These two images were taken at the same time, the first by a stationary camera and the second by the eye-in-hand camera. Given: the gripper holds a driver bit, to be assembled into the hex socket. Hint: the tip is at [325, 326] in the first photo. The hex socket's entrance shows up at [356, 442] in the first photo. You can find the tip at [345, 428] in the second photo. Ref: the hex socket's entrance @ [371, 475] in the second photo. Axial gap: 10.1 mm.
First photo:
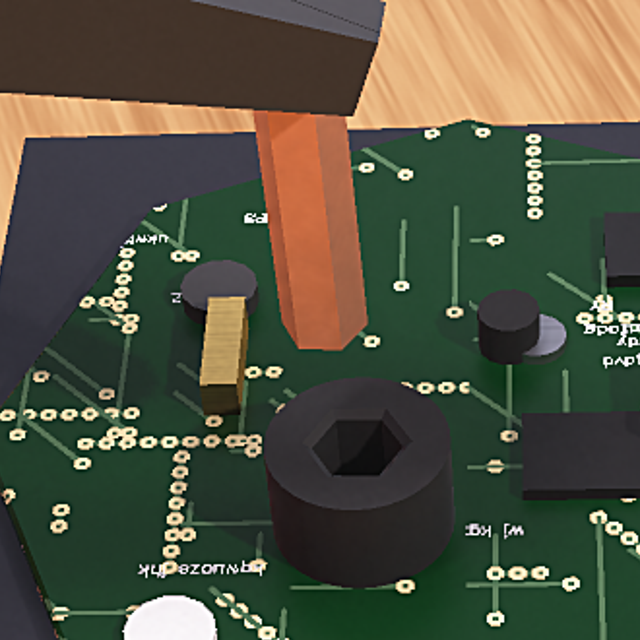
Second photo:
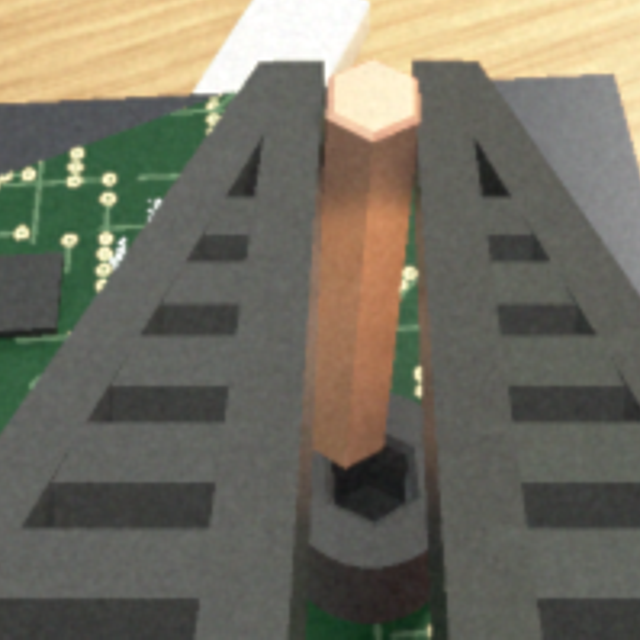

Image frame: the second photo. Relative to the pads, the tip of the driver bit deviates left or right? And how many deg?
Left, 3°
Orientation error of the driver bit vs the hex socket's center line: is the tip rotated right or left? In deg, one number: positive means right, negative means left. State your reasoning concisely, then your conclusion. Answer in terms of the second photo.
Tip at [345, 428]
30 mm back along its center line: [366, 174]
If it were straight, that would be at [349, 169]
The difference has a component of 17.6 px right
At about 15.55 px/mm, that's 17.6 / 15.55 = 1.1 mm
Its upper end leans asin(1.1 / 30) = 2° that way, so its tip points left
Final answer: -2
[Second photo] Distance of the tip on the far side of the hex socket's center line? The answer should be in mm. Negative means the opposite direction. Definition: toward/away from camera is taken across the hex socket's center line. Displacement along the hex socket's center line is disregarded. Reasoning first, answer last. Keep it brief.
The second photo: tip at [345, 428], hex socket at [371, 475]
The first photo: tip at [325, 326], hex socket at [356, 442]
Let g be the gap along the axis, d the offset away from the second photo's camera, and s the offset to the right in the second photo
s ≈ -2.1 mm
In the second photo it looks 3.1 mm out along the axis: 0.49 g + 0.87 d + 0.01 s = 3.1
In the first photo it looks 8.9 mm out along the axis: 0.71 g - 0.14 d - 0.69 s = 8.9
Solving: g = 10.1 mm, d = -2.1 mm
Final answer: -2.1
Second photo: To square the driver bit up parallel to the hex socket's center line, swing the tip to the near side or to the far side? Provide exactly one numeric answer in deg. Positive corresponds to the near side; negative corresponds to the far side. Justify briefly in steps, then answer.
If it were straight, the driver bit would be seen about 30° from end-on
It's seen about 30° from end-on
Its upper end leans 30 - 30 = 0°
Final answer: 0
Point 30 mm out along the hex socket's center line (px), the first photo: [330, 135]
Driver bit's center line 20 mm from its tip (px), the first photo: [300, 122]
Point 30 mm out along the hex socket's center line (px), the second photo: [379, 240]
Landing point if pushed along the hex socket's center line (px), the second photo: [344, 499]
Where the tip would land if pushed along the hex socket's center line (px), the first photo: [334, 421]
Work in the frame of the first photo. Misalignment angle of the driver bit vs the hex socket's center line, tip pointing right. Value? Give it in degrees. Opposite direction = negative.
+1
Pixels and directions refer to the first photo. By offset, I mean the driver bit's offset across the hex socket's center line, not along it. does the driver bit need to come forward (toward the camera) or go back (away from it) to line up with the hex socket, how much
forward, 2.5 mm
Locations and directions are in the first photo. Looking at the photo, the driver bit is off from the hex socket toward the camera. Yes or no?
No
